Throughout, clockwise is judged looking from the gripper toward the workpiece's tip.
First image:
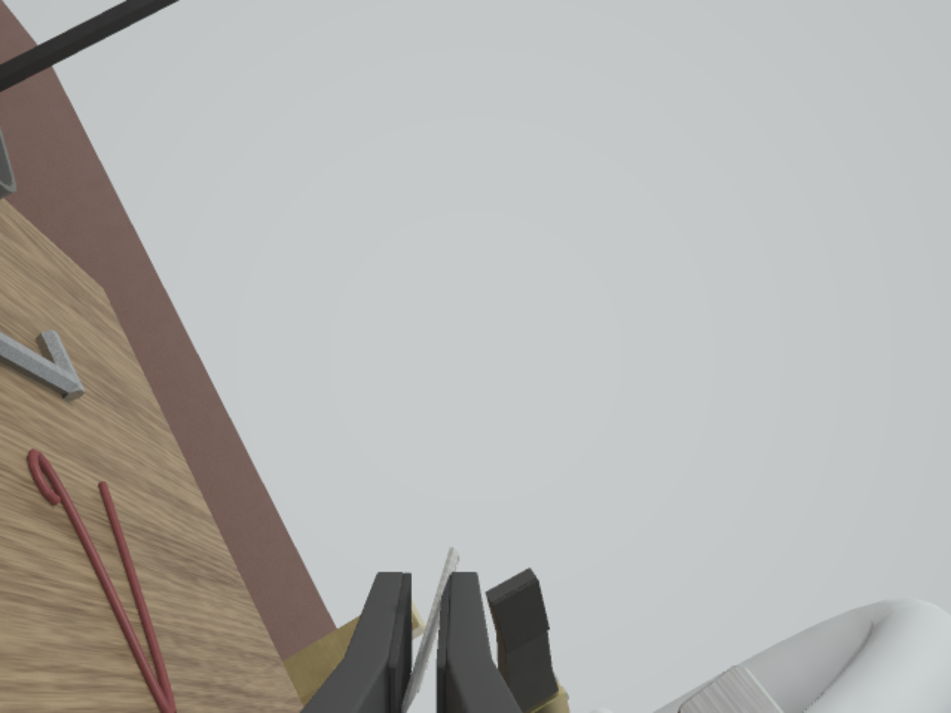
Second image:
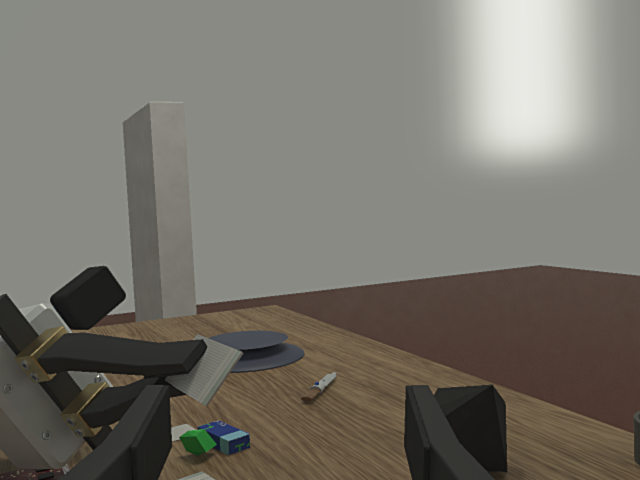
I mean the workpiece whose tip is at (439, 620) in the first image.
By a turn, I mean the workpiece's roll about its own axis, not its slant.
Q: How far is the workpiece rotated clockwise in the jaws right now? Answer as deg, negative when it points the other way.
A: +17
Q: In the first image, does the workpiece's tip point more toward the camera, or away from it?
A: Away
